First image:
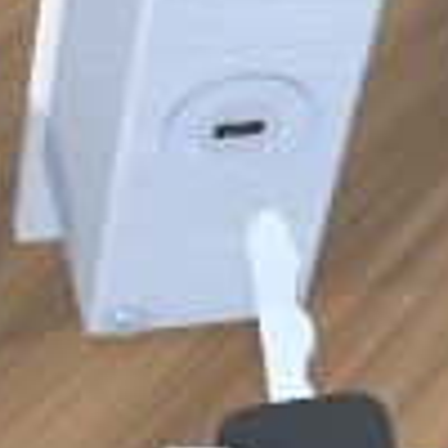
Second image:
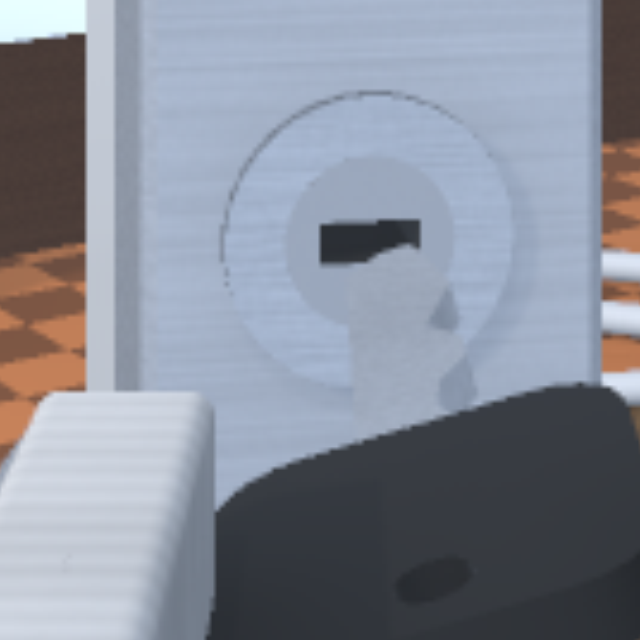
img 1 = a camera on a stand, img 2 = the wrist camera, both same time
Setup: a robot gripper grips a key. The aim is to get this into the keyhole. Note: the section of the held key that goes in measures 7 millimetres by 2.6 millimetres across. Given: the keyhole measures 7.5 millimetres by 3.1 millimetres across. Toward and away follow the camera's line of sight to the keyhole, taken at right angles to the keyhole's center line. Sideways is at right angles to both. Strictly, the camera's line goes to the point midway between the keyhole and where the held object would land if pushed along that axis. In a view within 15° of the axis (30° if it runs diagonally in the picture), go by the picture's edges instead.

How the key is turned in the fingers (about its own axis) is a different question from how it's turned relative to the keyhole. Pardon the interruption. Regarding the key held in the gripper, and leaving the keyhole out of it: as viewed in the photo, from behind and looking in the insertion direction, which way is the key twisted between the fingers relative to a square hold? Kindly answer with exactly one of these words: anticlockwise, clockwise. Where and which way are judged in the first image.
anticlockwise
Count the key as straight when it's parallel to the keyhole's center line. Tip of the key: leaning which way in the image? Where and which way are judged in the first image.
Right
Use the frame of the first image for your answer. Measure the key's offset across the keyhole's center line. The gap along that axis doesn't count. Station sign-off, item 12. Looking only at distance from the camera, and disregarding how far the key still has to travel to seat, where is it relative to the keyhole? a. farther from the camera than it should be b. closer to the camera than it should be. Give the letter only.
b
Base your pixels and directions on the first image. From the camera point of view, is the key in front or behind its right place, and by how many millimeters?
In front, 4 mm
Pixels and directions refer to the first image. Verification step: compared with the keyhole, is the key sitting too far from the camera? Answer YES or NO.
NO
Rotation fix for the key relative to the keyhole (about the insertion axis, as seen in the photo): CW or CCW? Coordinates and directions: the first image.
CW
